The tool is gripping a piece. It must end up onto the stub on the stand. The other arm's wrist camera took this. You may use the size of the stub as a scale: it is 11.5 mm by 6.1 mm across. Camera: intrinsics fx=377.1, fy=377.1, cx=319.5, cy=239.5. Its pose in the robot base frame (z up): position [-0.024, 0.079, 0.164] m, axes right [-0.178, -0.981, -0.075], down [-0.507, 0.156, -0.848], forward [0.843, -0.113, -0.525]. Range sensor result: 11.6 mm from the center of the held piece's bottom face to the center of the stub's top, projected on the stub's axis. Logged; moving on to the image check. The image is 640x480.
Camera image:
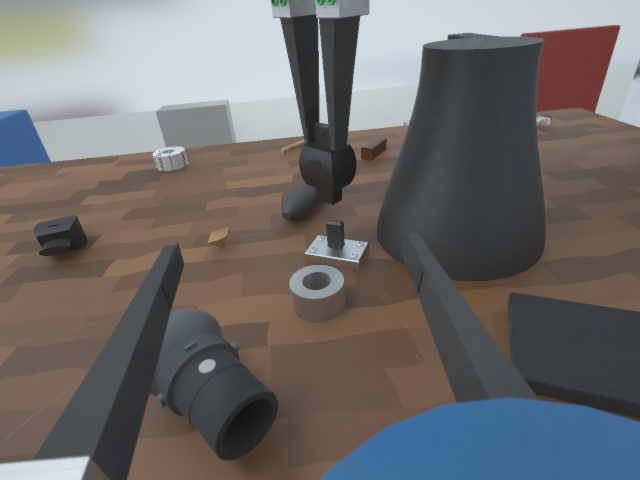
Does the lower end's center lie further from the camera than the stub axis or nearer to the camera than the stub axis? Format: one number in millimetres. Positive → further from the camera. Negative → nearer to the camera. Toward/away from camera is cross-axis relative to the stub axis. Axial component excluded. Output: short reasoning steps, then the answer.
Lower end at [329, 199], stub at [334, 220]
Gap along the axis ≈ 11.6 mm
Pushed straight on, it lands at [330, 213]
Its miss has a component of 7.4 px further from the camera
Scale that way ≈ 0.65 px/mm
Offset = 7.4 / 0.65 = 11.4 mm
Answer: 11.4
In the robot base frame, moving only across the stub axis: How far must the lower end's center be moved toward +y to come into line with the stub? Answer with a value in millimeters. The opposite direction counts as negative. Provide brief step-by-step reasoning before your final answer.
Move to the right ≈ 2.8 mm, along [-0.18, -0.98, 0.00]
Move further from the camera ≈ -11.5 mm, along [0.98, -0.18, 0.00]
y: 2.8 × -0.98 + -11.5 × -0.18 = -0.7 mm
Answer: -0.7
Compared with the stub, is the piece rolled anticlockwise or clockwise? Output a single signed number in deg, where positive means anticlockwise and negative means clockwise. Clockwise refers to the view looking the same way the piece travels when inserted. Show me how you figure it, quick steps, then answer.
Across its lower end, its midline runs from [321, 196] to [337, 202]
Matched to the stub, that would run from [319, 198] to [339, 200]
So it's rolled about 21° clockwise
Answer: -21
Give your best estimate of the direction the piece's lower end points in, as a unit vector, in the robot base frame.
[0.04, 0.01, -1.00]
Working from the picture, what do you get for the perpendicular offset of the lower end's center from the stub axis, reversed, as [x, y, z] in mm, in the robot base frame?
[-11.8, -0.8, 0.0]
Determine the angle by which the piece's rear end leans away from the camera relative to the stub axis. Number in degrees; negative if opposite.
-2
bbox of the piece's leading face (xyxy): [316, 193, 342, 205]
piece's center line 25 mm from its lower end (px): [327, 167]
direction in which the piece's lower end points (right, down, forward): [0.06, 0.83, 0.56]
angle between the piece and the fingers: 0 degrees
